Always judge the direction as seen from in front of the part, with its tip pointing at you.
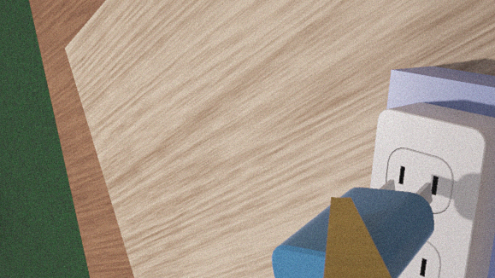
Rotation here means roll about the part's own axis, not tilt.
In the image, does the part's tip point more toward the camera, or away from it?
Away

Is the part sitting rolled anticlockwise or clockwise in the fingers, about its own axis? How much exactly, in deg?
Clockwise, 6°
